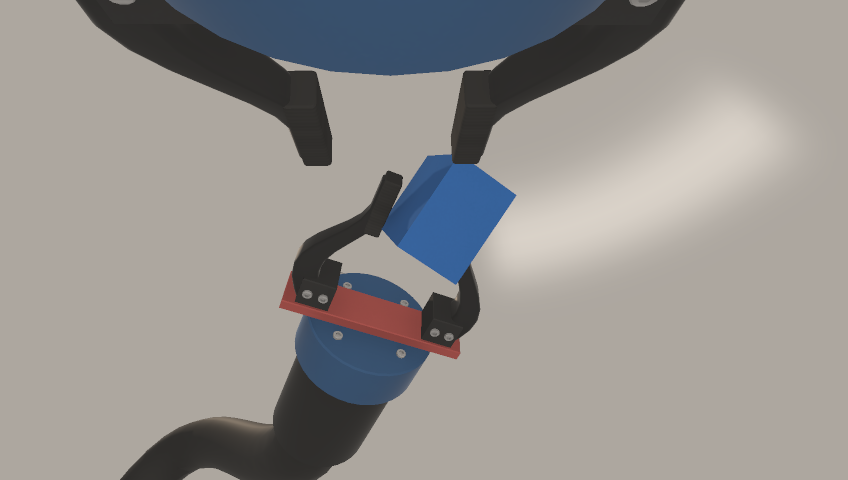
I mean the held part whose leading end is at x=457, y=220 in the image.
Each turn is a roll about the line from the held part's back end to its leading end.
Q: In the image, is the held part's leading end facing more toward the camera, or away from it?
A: Toward

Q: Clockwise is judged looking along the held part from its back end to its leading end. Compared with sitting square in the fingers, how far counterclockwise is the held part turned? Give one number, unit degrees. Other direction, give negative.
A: 15

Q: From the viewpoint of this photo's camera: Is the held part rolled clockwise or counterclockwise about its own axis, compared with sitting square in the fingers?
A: Clockwise

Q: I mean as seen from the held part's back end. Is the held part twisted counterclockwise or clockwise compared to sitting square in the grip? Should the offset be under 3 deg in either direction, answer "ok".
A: Counterclockwise

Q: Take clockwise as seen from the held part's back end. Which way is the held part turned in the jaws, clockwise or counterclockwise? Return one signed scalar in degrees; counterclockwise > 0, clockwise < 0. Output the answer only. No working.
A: 15
